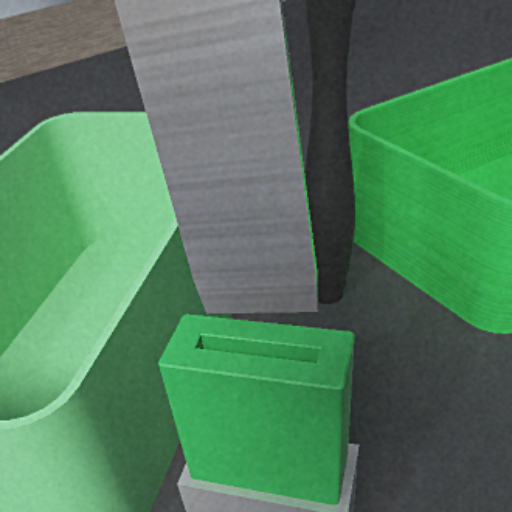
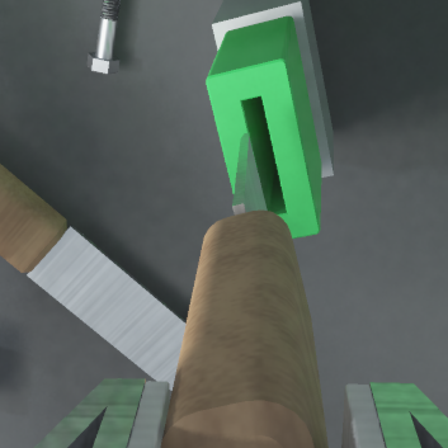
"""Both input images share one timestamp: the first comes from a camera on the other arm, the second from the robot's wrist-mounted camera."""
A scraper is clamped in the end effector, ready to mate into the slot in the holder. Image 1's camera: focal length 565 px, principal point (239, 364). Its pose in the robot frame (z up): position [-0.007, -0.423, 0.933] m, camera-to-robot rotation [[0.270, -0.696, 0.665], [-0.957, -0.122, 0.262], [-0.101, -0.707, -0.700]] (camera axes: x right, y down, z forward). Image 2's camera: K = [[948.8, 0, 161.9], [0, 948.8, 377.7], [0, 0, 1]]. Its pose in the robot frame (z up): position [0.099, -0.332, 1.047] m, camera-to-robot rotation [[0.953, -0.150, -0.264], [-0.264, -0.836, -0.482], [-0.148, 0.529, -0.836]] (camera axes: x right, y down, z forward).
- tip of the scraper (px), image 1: (260, 311)
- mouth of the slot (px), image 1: (256, 347)
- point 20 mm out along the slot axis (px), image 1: (247, 267)
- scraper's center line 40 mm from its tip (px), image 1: (214, 87)
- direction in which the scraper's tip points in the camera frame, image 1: [0.20, 0.77, 0.60]
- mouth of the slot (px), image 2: (264, 158)
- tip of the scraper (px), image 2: (259, 187)
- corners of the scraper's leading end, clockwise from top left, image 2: (244, 133), (248, 132), (273, 238), (270, 239)
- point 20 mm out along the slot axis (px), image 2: (258, 193)
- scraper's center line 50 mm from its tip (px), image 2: (258, 259)
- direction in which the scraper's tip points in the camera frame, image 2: [0.10, -0.41, 0.91]
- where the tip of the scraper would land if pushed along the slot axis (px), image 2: (262, 168)
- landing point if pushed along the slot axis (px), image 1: (264, 351)
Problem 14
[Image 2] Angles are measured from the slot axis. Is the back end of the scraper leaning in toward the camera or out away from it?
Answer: toward
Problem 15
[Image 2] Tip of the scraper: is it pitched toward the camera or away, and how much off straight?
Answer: Away, 9°
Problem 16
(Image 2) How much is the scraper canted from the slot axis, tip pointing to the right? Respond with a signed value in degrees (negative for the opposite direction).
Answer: -2
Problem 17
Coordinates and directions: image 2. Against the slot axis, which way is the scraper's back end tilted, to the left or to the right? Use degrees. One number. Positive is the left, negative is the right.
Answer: -2
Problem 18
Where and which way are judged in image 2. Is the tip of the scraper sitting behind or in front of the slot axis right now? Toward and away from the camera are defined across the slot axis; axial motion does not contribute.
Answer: behind
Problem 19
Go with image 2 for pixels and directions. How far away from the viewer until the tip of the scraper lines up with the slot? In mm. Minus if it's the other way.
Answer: -2.3
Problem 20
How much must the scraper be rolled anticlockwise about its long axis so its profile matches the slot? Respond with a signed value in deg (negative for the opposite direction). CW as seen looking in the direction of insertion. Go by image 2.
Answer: -1
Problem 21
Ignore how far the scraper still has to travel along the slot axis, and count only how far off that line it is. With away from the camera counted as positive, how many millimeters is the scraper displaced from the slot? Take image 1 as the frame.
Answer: -1.6 mm
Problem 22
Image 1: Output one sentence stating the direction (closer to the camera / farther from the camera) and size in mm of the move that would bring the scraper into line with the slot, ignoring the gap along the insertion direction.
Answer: Move it 1.6 mm farther from the camera.
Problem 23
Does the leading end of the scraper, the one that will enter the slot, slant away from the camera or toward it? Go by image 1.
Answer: toward
